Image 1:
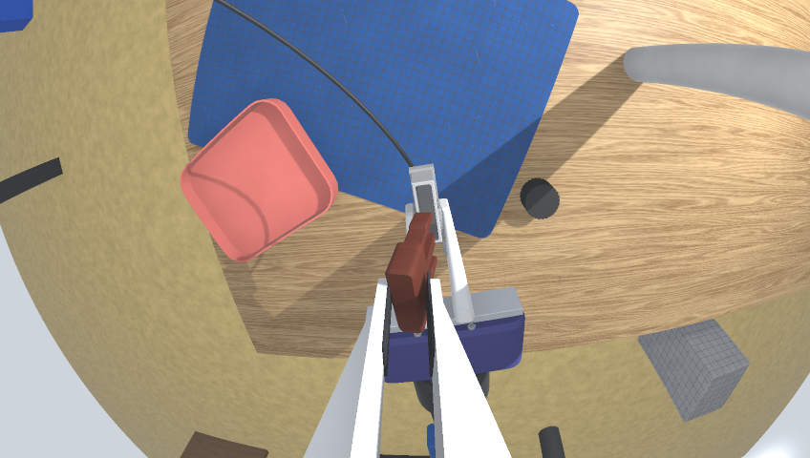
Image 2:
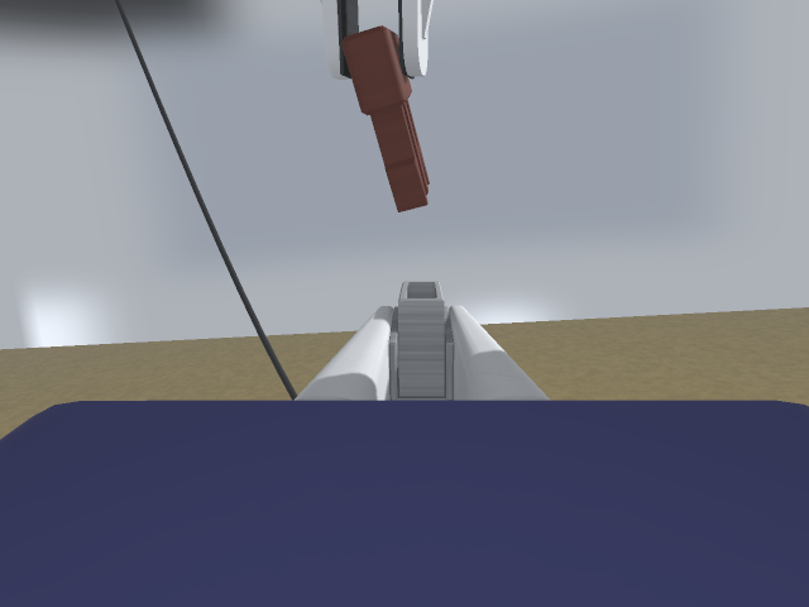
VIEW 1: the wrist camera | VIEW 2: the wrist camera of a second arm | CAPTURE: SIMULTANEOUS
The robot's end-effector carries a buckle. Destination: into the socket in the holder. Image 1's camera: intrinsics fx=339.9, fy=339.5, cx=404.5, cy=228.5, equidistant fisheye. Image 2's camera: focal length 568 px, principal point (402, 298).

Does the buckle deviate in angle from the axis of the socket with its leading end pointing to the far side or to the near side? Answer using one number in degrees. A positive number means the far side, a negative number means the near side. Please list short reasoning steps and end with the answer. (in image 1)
Leading end at (426, 237)
30 mm back along its center line: (411, 287)
If it were straight, that would be at (429, 272)
The difference has a component of 16.7 px to the far side
At about 2.33 px/mm, that's 16.7 / 2.33 = 7.2 mm
Its tail end leans asin(7.2 / 30) = 14° that way, so its leading end points to the near side
Final answer: -14
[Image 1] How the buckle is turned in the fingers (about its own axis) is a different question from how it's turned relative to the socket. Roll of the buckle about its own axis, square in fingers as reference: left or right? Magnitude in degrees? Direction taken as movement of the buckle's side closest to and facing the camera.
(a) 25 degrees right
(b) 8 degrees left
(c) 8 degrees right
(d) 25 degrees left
b
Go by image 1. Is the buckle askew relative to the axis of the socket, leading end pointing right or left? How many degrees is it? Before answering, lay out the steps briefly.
Leading end at (426, 237)
30 mm back along its center line: (411, 287)
If it were straight, that would be at (429, 272)
The difference has a component of 19.3 px left
At about 2.74 px/mm, that's 19.3 / 2.74 = 7.0 mm
Its tail end leans asin(7.0 / 30) = 13° that way, so its leading end points right
Final answer: 13 degrees right
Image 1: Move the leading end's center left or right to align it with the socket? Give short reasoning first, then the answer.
Leading end at (426, 237), socket at (427, 213)
Gap along the axis ≈ 24.5 mm
Pushed straight in, it lands at (425, 217)
Its miss has a component of 2.5 px left
Scale that way ≈ 1.99 px/mm
Offset = 2.5 / 1.99 = 1.3 mm
Final answer: right
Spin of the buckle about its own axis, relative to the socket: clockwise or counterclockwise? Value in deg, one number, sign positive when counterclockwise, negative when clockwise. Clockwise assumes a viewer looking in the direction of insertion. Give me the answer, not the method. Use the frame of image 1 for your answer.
-3
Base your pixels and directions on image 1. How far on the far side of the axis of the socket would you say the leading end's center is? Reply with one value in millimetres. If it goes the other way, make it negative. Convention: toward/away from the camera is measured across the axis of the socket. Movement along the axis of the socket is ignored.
2.0
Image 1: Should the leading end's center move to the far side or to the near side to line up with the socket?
near side
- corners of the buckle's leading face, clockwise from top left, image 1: (414, 212), (432, 212), (437, 260), (421, 260)
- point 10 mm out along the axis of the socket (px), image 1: (428, 221)
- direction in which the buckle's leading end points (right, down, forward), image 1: [0.24, -0.60, 0.76]
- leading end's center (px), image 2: (414, 196)
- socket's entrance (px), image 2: (421, 289)
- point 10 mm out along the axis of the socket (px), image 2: (420, 251)
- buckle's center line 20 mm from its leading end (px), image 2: (393, 117)
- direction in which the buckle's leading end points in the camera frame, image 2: [0.27, 0.89, 0.36]
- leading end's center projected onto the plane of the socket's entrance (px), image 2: (415, 290)
